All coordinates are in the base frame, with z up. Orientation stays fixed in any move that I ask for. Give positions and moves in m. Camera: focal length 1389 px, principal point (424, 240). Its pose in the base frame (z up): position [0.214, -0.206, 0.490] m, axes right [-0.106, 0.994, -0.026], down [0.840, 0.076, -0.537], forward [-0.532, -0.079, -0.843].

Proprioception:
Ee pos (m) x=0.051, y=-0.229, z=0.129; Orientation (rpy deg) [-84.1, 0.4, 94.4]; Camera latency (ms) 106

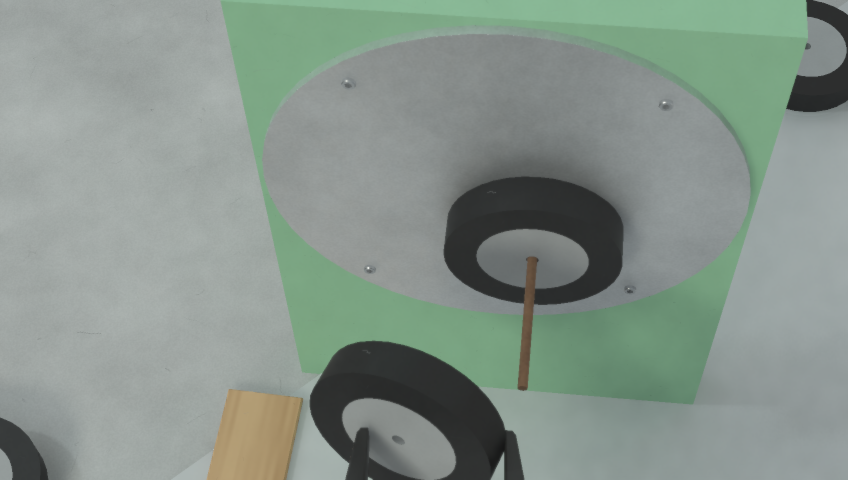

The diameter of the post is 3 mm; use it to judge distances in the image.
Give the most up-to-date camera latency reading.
106 ms
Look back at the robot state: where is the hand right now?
x=0.051, y=-0.229, z=0.129
